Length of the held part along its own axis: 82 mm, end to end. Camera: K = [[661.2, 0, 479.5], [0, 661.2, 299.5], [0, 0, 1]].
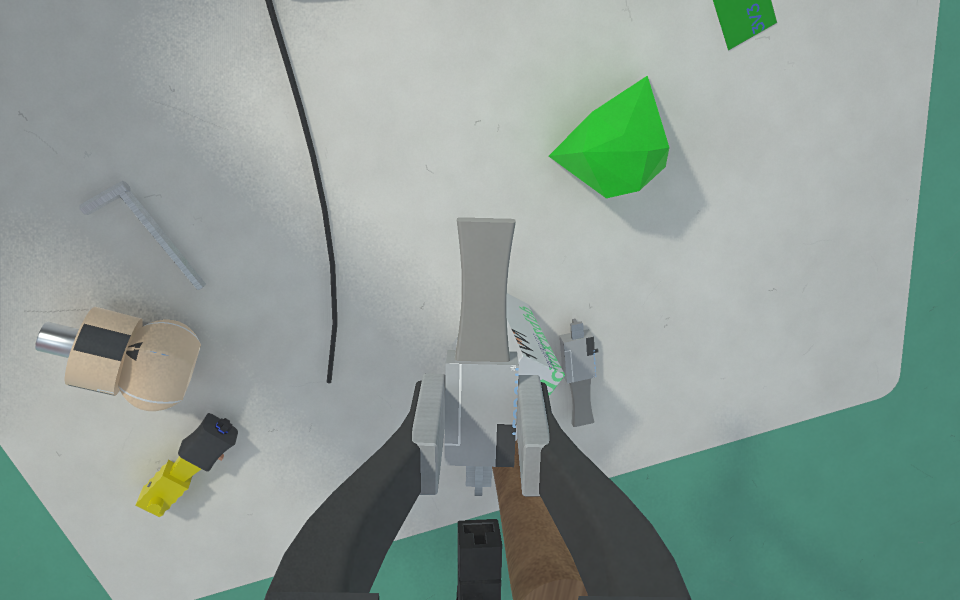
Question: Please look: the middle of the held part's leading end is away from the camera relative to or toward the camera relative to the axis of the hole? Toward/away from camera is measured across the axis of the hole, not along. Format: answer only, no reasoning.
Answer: away
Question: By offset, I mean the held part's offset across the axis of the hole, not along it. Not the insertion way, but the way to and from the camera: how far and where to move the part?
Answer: 5.3 mm closer to the camera
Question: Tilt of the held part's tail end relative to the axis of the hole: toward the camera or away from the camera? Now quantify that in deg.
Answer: away, 3 degrees
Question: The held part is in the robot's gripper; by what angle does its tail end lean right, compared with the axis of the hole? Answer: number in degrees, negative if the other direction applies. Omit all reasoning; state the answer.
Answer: 1
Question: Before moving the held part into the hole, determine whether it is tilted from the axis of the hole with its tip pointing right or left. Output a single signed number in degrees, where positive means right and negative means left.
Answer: -1
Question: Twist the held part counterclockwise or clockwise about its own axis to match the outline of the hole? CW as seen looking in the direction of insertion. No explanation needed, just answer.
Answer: counterclockwise
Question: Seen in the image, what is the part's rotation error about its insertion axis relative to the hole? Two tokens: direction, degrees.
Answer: clockwise 5
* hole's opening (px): (479, 533)
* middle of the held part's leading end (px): (478, 488)
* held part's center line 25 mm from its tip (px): (480, 414)
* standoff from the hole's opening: 12.1 mm
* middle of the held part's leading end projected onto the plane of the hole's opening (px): (478, 521)
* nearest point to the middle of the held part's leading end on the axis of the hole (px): (479, 499)
